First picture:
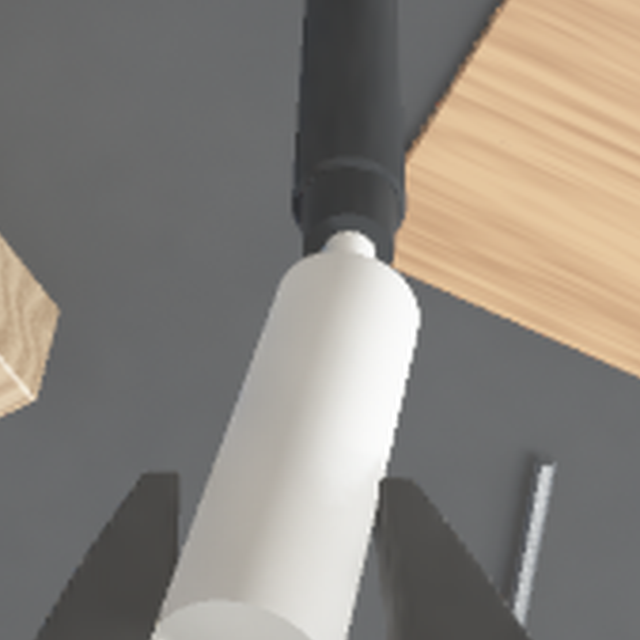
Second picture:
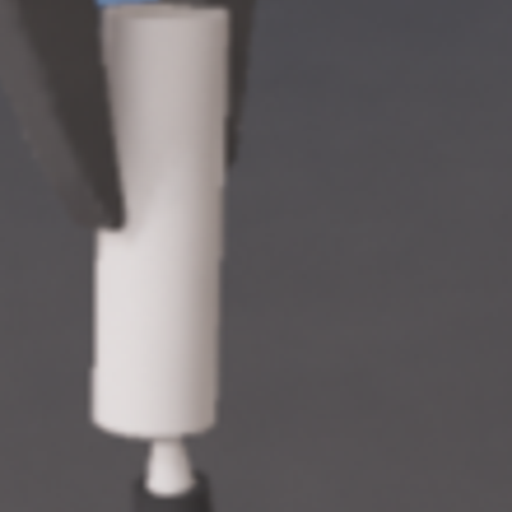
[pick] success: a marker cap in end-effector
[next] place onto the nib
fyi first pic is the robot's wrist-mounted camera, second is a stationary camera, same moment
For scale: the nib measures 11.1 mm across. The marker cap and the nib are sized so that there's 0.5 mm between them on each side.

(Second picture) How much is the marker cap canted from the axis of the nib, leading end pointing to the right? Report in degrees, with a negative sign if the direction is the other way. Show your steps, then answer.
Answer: Leading end at [154, 421]
50 mm back along its center line: [165, 27]
If it were straight, that would be at [120, 37]
The difference has a component of 45.8 px to the right
At about 8.24 px/mm, that's 45.8 / 8.24 = 5.6 mm
Its back end leans asin(5.6 / 50) = 6° that way, so its leading end points to the left
=> -6
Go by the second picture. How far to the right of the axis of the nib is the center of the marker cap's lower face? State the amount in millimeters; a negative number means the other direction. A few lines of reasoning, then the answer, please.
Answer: Leading end at [154, 421], nib at [167, 440]
Gap along the axis ≈ 2.2 mm
Pushed straight on, it lands at [156, 437]
Its miss has a component of 10.5 px to the left
Scale that way ≈ 7.88 px/mm
Offset = 10.5 / 7.88 = 1.3 mm
=> -1.3
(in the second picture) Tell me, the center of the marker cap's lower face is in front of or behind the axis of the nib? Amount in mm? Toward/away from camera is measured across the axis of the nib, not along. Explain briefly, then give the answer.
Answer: The second picture: leading end at [154, 421], nib at [167, 440]
The first picture: leading end at [347, 310], nib at [348, 284]
Let g be the gap along the axis, d the offset away from the second picture's camera, and s the offset to the right in the second picture
s ≈ -1.3 mm
In the second picture it looks 2.5 mm out along the axis: 0.93 g + 0.38 d = 2.5
In the first picture it looks -0.1 mm across the axis (right is positive): -0.79 d - 0.62 s = -0.1
Solving: g = 2.2 mm, d = 1.1 mm
=> behind, 1.1 mm
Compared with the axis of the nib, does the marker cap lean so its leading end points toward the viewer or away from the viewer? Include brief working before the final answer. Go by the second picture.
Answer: If it were straight, the marker cap would be seen about 68° from end-on
It's seen about 75° from end-on
Its back end leans 75 - 68 = 7° away from the viewer, so its leading end points toward the viewer
=> toward
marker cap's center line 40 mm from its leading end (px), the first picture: [269, 571]
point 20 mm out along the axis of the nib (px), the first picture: [347, 403]
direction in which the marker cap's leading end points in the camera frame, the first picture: [0.23, -0.43, 0.87]
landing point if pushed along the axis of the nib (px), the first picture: [347, 298]
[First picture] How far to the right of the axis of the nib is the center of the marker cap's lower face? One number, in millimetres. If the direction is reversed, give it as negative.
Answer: -0.1
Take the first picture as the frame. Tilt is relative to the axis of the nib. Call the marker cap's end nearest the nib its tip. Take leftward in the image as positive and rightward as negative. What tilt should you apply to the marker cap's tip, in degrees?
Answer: 9°
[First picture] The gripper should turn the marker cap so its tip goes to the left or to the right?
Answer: So the tip goes to the left.
